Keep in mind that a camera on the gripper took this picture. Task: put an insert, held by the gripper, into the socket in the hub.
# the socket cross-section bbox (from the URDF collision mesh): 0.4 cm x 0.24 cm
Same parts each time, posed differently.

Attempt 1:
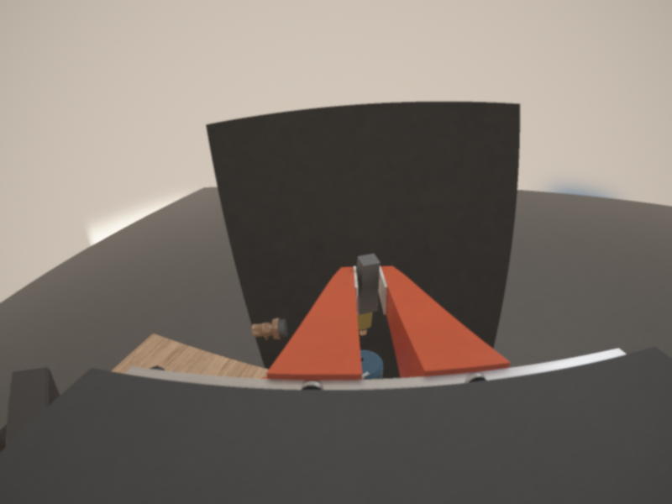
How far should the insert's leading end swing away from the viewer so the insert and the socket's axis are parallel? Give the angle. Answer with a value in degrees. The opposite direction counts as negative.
-3

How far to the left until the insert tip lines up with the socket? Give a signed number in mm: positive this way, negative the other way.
1

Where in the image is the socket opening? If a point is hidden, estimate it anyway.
(360, 360)

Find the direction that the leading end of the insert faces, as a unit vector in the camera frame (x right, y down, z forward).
[0.00, 0.83, 0.56]

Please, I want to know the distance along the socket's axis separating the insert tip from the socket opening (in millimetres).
26 mm

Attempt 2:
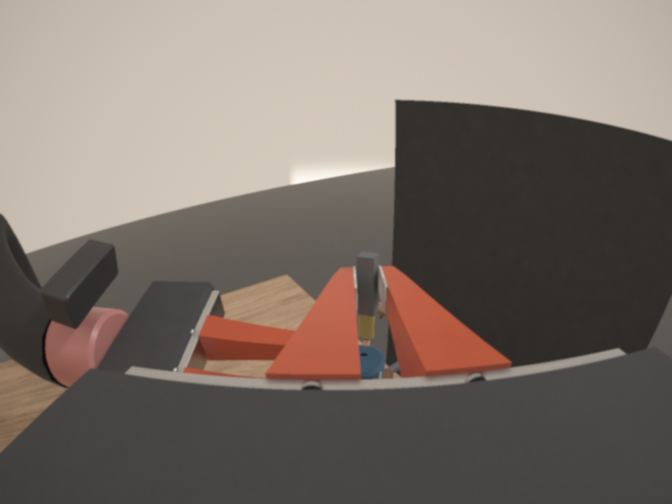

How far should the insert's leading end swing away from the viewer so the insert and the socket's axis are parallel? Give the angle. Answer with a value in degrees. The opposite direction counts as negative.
13

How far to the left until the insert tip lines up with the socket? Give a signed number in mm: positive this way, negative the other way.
1

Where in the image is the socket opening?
(363, 354)

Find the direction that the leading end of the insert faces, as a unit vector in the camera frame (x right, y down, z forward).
[0.02, 0.95, 0.31]

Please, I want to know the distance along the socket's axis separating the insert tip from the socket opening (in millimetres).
15 mm

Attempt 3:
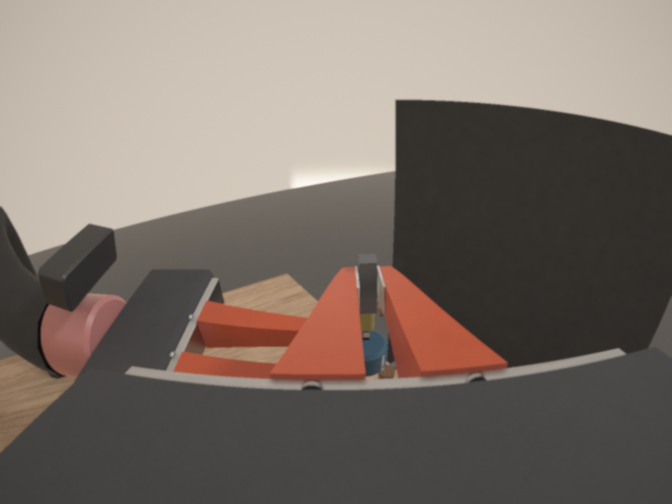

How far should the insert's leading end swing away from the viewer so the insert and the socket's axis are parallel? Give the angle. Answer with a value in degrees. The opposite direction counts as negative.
0

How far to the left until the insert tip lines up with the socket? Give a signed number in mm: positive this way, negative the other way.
0

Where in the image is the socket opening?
(365, 338)

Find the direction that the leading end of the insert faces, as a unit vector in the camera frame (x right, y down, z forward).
[0.04, 0.86, 0.51]

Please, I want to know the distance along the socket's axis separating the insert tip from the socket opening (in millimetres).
2 mm

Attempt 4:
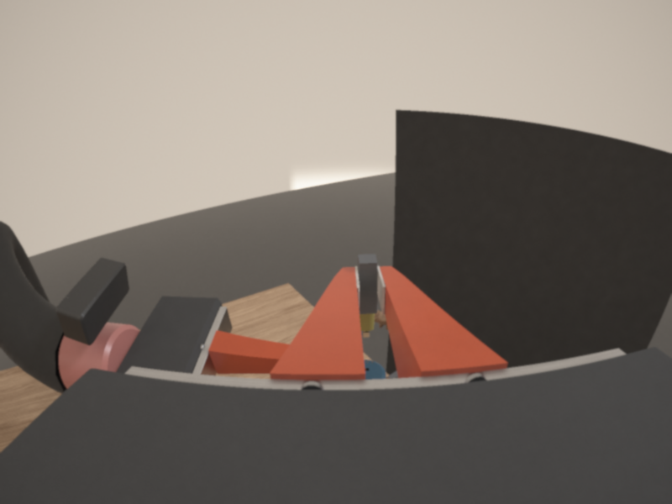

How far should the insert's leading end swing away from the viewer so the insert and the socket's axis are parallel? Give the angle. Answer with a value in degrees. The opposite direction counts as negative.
0

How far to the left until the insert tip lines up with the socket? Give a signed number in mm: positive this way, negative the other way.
-1

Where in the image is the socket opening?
(366, 369)

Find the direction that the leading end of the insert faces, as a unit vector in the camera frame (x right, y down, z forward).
[0.04, 0.86, 0.51]

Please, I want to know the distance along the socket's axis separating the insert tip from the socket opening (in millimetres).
29 mm

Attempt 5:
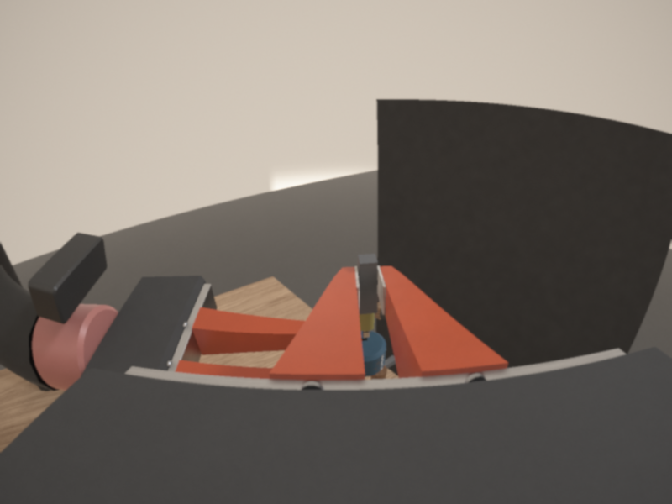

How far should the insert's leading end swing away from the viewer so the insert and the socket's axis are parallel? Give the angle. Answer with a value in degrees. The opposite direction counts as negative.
0

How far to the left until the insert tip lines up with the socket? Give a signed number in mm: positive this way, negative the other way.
1

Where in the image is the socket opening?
(364, 339)

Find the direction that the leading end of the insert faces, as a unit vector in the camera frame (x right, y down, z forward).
[0.04, 0.86, 0.51]

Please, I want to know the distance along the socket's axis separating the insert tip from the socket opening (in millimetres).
3 mm

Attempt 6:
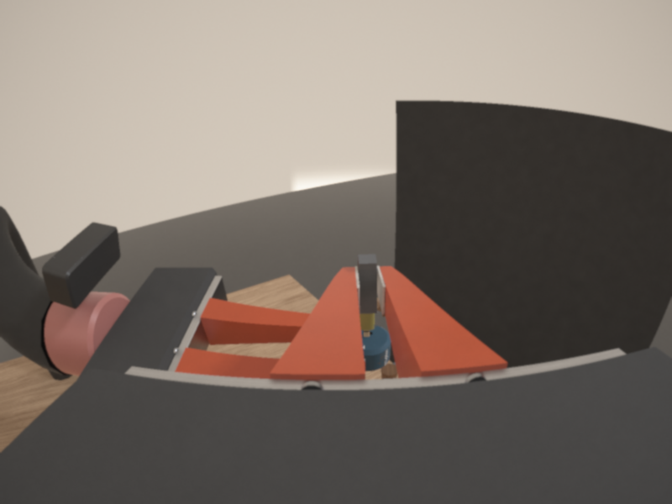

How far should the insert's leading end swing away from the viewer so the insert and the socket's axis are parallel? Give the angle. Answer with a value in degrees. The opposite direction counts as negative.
-1

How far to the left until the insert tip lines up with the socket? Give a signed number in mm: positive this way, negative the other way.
-2

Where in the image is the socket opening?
(369, 333)

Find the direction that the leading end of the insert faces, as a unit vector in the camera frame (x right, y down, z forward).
[0.05, 0.85, 0.52]

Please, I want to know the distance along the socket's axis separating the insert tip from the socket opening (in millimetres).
0 mm
